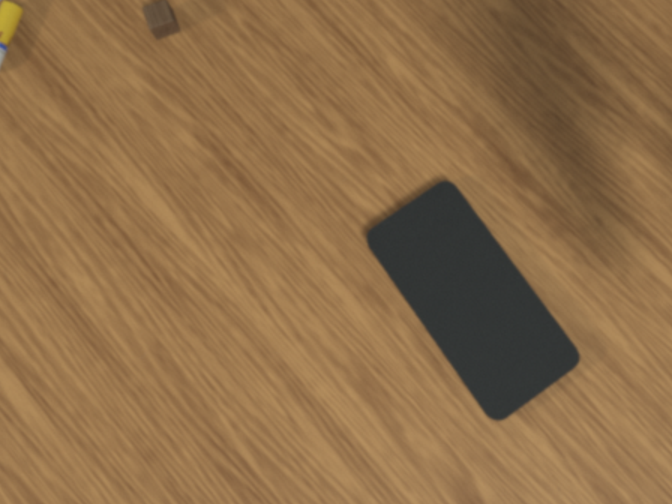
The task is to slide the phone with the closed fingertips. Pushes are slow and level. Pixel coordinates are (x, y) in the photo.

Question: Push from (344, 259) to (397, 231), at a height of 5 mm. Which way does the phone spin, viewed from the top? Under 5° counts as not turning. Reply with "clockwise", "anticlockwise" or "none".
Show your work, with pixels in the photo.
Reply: In the photo, it goes mostly right.
The center of mass is at (470, 297).
The push's line passes above the center of mass.
Pushing right, above the center of mass, turns it clockwise.
Answer: clockwise
